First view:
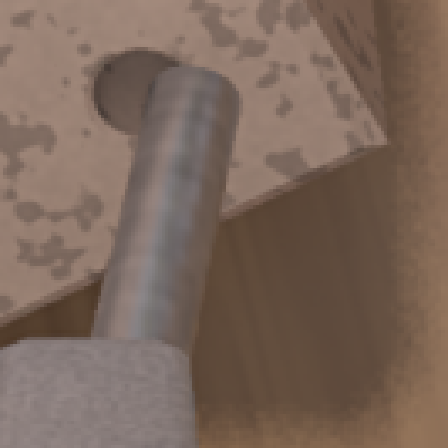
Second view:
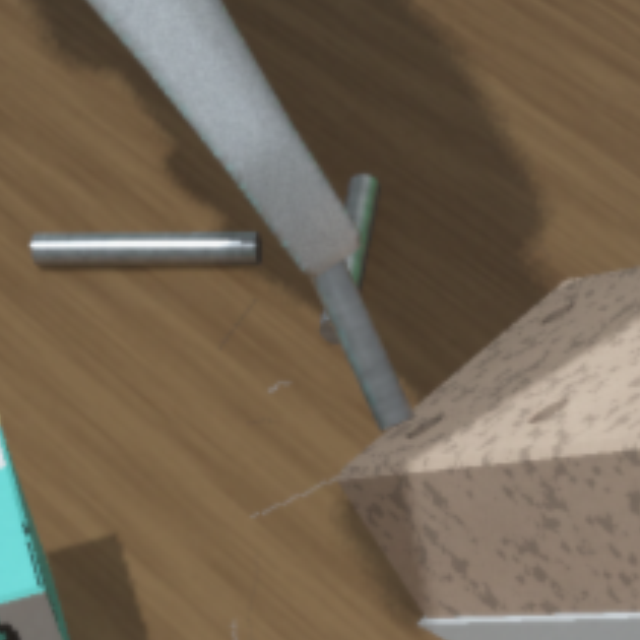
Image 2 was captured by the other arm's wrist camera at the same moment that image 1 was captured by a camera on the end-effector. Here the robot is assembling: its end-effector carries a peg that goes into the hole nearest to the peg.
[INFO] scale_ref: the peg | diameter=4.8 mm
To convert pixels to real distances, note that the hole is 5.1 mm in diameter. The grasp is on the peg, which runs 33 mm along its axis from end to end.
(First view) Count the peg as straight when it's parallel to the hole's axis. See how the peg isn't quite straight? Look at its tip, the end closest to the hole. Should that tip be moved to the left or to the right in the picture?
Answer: Left

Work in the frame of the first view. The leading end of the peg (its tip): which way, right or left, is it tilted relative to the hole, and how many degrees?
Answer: Right, 8°

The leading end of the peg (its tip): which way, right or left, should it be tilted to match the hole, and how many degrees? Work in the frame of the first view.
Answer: Left, 8°

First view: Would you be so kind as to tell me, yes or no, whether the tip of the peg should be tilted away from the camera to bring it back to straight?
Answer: Yes

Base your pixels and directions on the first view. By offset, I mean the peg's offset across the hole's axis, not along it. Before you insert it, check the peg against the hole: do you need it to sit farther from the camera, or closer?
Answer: Farther

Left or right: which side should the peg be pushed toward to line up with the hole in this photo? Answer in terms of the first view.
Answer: left

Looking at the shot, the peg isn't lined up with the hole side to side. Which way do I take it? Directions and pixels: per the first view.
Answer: Left
